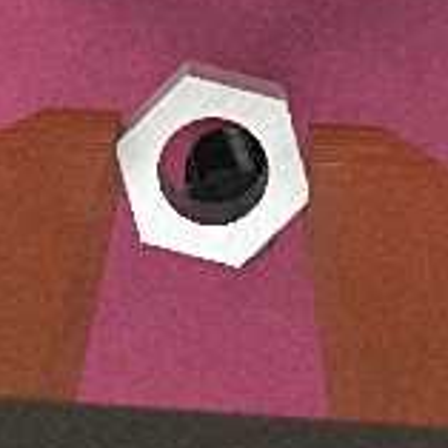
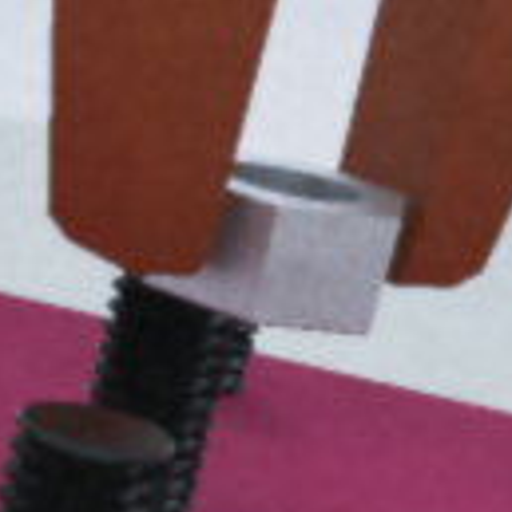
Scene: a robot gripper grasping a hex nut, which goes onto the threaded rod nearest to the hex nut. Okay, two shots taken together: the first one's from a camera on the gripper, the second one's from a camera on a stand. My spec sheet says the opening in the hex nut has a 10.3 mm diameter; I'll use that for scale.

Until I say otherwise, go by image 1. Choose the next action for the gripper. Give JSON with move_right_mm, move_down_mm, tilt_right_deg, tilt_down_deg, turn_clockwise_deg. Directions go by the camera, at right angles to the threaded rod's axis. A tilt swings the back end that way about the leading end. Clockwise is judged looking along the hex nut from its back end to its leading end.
{"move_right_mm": 1.8, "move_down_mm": 6.7, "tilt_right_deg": 0, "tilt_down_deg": 0, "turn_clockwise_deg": 0}
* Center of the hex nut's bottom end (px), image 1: [213, 150]
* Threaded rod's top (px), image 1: [231, 218]
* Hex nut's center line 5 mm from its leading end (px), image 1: [213, 163]
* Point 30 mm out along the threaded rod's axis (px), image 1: [233, 318]
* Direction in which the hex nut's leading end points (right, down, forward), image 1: [0.05, -0.16, 0.99]
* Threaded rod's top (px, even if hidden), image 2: [183, 270]
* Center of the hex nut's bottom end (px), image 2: [260, 297]
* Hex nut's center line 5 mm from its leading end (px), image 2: [278, 229]
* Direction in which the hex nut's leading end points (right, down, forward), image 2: [-0.17, 0.91, 0.38]
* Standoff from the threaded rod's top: 0.1 mm
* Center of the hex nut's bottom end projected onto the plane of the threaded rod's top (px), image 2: [260, 299]
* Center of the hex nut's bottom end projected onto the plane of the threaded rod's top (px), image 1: [213, 150]
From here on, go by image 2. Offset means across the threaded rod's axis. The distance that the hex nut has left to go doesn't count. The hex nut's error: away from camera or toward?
Toward the camera.
